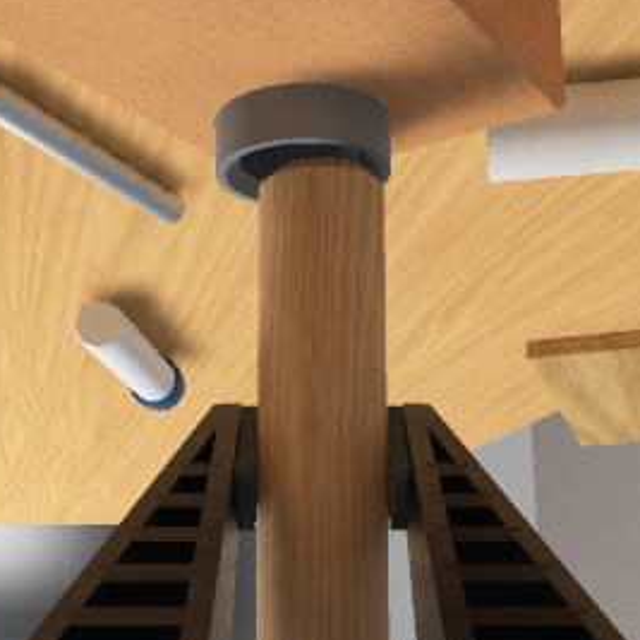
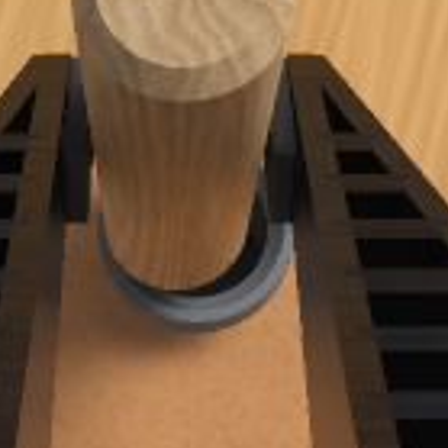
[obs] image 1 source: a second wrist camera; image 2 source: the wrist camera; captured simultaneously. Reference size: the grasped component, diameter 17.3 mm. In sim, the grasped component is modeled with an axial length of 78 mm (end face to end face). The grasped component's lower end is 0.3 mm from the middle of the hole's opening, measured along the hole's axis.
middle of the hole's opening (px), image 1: x=303, y=175
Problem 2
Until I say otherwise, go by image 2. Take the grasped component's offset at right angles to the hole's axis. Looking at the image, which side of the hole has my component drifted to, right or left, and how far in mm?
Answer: Left, 2.5 mm
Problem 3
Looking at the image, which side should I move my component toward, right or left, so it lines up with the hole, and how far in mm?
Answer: Right, 2.5 mm
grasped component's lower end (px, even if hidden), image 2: x=175, y=223
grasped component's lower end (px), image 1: x=321, y=177
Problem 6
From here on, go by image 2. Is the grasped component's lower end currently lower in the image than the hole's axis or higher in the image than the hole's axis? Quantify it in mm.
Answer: 0.0 mm
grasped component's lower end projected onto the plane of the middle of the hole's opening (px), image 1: x=321, y=175
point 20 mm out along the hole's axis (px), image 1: x=306, y=316
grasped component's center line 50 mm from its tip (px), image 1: x=322, y=540
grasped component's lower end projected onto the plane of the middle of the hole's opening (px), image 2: x=176, y=224
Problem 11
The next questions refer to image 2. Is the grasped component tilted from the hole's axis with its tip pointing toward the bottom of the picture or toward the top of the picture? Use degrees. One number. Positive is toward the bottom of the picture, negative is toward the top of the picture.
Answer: 0
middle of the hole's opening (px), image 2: x=196, y=223
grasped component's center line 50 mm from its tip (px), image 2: x=179, y=99
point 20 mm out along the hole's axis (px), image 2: x=195, y=181
